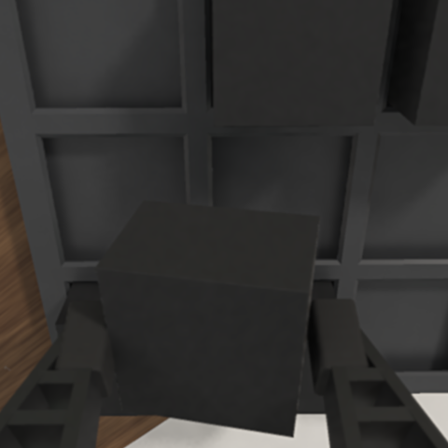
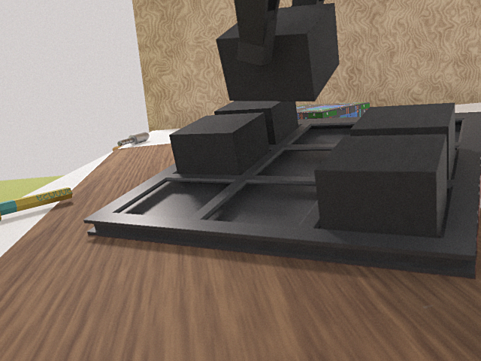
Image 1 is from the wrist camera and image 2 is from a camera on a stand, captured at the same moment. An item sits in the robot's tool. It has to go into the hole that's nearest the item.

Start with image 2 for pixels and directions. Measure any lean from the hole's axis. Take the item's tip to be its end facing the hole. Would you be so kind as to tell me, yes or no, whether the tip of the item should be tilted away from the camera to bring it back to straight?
No
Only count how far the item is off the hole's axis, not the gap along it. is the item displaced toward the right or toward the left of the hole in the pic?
toward the left
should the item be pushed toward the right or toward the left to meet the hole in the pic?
toward the right
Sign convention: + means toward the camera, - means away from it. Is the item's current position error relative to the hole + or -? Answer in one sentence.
The error is +.
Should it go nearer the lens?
No
